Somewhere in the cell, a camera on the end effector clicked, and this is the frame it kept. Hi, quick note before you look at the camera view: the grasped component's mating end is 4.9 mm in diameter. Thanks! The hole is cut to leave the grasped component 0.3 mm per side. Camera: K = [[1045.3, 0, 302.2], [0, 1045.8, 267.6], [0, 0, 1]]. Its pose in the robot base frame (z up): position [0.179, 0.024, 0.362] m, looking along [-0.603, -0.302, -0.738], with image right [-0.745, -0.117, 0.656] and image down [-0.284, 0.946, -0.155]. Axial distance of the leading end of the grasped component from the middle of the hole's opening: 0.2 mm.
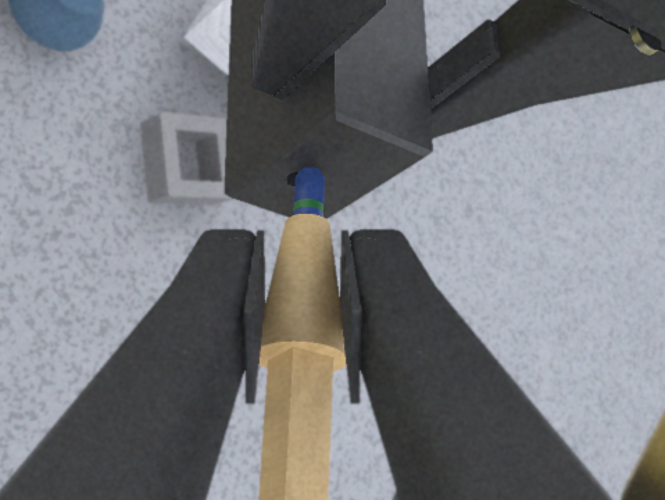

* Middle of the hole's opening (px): [302, 180]
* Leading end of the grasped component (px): [310, 173]
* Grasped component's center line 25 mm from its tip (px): [302, 313]
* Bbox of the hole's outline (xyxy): [286, 171, 319, 188]
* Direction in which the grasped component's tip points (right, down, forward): [0.05, -0.90, 0.43]
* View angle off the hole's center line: 60°
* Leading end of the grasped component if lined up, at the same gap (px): [302, 181]
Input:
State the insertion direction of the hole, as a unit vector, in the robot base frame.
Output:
[0.00, -0.98, -0.18]
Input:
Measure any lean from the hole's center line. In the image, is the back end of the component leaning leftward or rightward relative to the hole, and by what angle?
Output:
Leftward, 3°
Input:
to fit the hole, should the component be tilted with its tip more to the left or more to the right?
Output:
left
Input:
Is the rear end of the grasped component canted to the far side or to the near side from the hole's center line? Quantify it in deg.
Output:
0°
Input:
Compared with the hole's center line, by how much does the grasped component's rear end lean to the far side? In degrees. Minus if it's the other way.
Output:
0
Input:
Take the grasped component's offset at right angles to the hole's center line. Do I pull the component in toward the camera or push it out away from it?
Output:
Push it out away from the camera, 2.7 mm.
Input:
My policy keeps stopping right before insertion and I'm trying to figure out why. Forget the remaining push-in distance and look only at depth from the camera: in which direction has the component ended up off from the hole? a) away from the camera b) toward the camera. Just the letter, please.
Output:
b
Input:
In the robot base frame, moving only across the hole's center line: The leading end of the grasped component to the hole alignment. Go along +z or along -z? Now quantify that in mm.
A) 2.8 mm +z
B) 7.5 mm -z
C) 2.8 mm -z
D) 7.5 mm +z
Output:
C
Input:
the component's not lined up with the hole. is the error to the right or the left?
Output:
to the right
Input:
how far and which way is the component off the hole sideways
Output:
1.3 mm right
